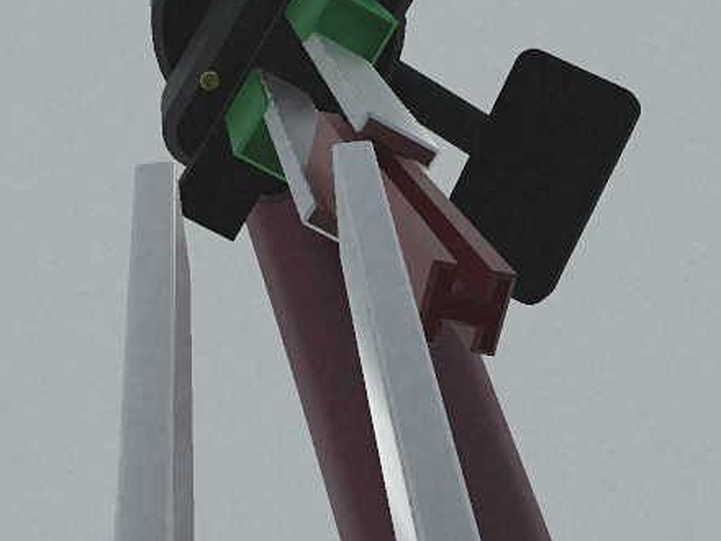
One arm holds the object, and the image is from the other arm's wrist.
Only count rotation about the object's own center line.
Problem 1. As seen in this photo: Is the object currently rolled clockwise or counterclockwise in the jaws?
counterclockwise

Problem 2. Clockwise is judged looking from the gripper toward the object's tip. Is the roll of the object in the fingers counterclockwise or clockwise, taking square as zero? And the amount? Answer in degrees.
clockwise, 17 deg

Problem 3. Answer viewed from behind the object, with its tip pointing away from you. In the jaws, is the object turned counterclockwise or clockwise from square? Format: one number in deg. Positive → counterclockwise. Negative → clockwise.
-17

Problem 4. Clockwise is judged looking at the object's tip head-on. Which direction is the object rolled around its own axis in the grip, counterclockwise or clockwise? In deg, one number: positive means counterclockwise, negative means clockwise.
17
